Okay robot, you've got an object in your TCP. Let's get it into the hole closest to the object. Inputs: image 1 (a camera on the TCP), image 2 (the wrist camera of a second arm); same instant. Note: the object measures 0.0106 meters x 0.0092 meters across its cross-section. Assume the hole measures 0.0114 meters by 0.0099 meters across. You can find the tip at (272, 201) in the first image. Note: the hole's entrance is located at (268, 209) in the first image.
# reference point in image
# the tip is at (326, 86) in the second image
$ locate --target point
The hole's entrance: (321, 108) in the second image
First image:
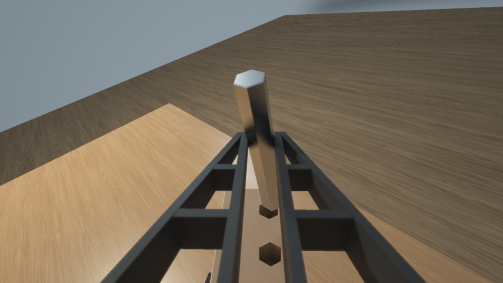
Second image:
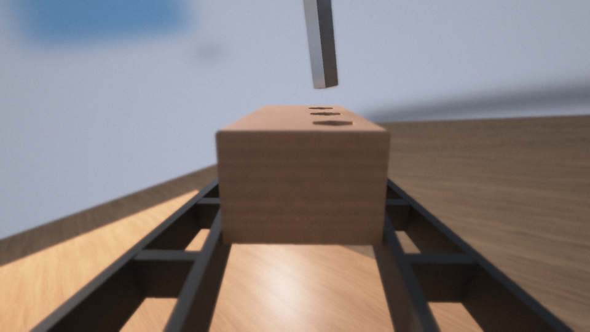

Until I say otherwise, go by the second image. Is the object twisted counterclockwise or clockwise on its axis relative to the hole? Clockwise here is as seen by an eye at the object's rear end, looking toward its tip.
Clockwise
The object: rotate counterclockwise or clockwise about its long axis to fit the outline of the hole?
Counterclockwise
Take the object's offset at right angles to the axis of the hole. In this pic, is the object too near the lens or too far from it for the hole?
Too near
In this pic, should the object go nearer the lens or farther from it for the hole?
Farther
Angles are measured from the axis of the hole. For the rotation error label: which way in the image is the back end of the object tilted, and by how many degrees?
Left, 7°
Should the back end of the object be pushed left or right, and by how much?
Right, 7°
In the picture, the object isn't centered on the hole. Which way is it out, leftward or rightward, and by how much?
Rightward, 1.7 mm
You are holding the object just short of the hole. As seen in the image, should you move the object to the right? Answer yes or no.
No
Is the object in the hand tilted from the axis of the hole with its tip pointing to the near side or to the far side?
Far side
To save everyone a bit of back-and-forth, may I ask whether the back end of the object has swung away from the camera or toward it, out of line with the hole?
Toward
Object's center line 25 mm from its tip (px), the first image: (266, 169)
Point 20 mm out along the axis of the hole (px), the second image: (322, 54)
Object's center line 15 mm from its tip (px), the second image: (321, 43)
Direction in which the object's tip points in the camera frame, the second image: [0.15, 0.90, 0.41]
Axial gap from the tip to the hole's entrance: 8.4 mm
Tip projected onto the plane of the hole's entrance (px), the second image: (325, 108)
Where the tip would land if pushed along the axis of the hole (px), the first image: (272, 213)
